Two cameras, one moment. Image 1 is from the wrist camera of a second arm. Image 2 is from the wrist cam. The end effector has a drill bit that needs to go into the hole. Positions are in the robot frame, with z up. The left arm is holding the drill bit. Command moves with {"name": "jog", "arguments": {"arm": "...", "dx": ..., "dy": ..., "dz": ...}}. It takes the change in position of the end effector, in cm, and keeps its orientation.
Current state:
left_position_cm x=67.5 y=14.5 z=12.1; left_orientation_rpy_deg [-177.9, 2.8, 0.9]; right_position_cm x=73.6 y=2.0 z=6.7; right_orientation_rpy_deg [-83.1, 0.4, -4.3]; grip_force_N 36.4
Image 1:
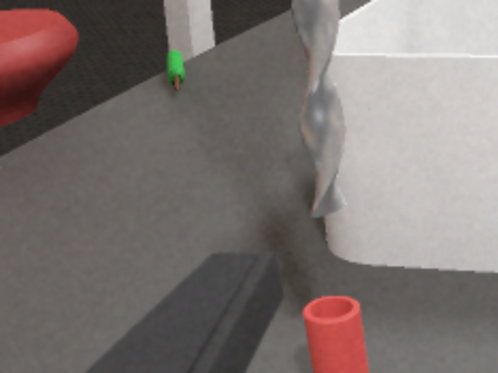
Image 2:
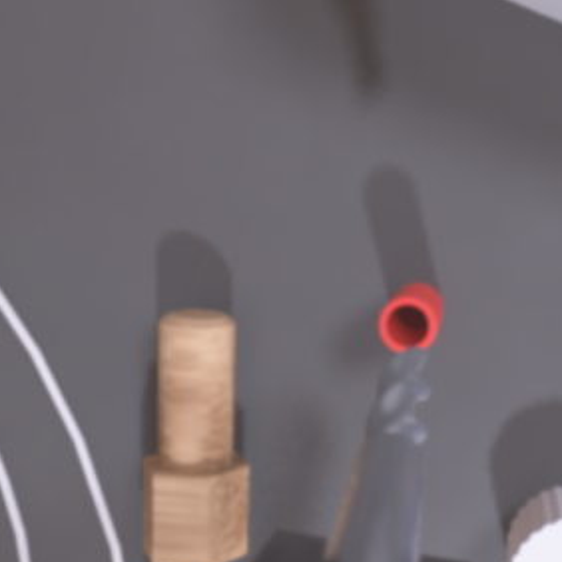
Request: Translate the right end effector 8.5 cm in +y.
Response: {"name": "jog", "arguments": {"arm": "right", "dx": 0.0, "dy": 8.5, "dz": 0.0}}
